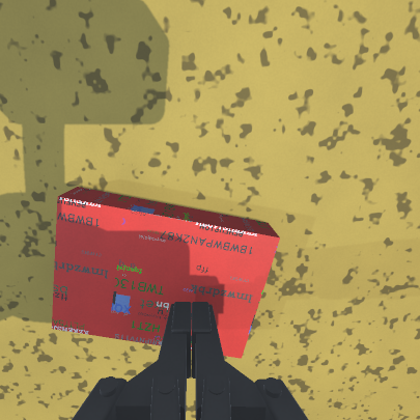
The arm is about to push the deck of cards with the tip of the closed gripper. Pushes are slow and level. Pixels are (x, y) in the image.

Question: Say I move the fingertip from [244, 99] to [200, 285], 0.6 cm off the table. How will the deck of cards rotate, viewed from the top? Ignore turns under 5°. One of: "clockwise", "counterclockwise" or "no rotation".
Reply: clockwise

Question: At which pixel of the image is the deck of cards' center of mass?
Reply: [161, 274]

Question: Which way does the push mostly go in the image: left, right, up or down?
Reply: down
